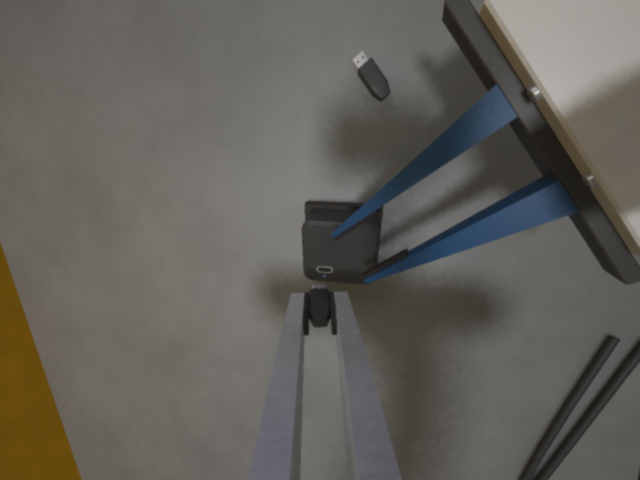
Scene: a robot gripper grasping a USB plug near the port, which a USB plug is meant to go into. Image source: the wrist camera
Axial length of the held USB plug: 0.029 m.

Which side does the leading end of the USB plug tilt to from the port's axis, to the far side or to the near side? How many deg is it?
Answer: 2° to the far side
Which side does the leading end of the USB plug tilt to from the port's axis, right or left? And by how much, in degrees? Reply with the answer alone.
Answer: 10° left
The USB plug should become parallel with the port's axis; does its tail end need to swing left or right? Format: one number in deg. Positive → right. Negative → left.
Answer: -10
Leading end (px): (319, 286)
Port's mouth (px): (324, 269)
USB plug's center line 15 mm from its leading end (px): (319, 303)
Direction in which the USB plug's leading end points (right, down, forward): [-0.01, -0.47, 0.88]
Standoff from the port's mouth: 18 mm
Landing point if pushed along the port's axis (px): (323, 269)
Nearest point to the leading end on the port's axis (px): (320, 286)
